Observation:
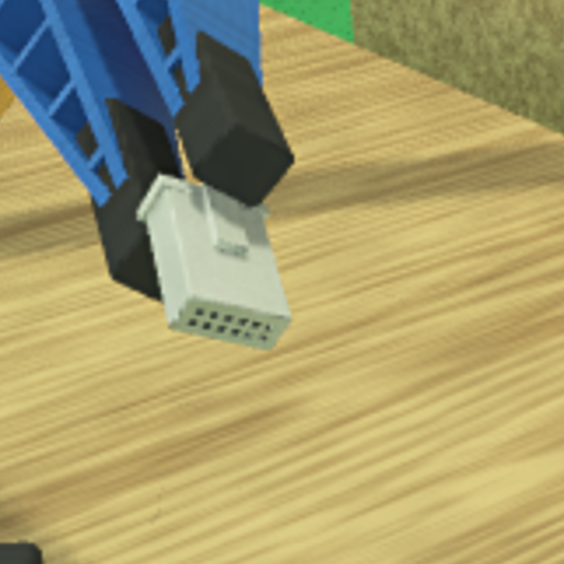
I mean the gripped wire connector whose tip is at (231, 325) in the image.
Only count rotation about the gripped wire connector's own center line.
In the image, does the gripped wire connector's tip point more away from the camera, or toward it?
toward
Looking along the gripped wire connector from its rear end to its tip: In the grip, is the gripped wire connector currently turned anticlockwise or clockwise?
clockwise
